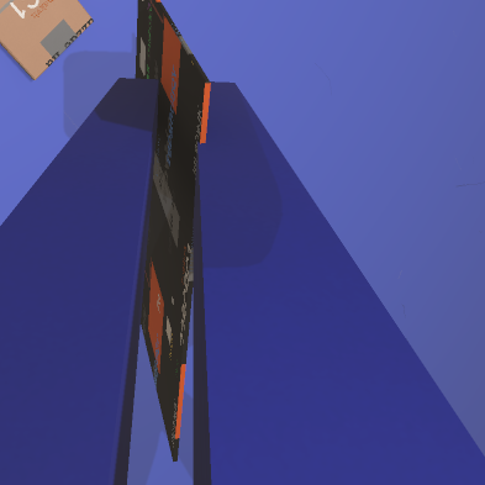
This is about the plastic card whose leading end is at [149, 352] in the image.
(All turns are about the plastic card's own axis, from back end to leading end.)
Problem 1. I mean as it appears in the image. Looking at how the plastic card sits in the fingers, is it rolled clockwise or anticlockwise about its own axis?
anticlockwise
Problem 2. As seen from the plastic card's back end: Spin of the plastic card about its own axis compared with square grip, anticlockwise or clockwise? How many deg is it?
14 degrees anticlockwise
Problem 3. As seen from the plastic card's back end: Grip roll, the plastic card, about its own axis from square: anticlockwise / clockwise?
anticlockwise
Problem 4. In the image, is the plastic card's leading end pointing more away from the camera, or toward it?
away
